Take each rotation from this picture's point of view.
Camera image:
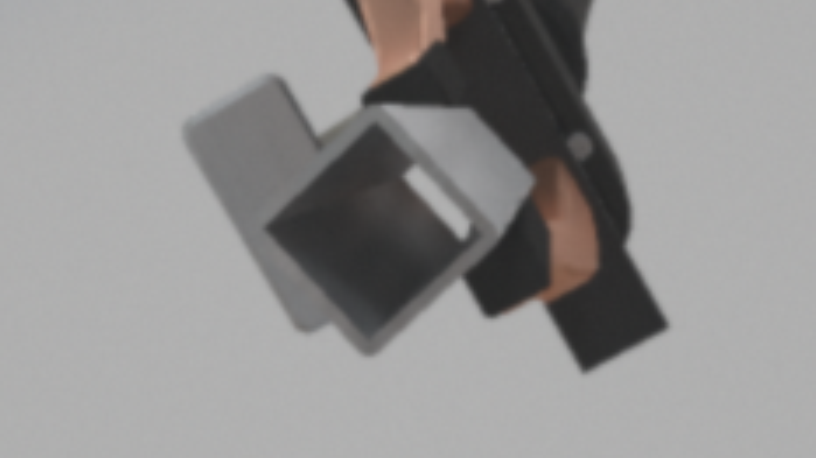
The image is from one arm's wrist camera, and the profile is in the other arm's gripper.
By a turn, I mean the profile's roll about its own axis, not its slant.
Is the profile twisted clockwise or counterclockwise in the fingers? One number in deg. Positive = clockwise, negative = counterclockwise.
-13

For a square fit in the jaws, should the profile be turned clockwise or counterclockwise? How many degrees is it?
Clockwise, 13°
